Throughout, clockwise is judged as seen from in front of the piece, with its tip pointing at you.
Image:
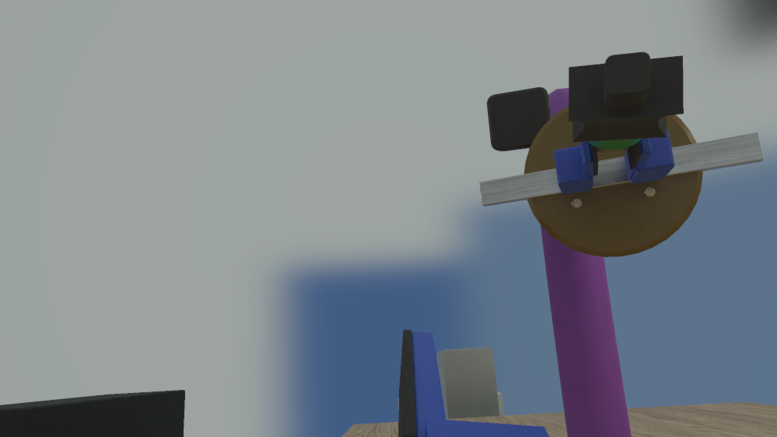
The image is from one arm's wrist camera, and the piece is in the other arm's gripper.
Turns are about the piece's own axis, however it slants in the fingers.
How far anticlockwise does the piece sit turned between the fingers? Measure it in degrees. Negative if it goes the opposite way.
-8

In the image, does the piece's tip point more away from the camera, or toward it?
toward
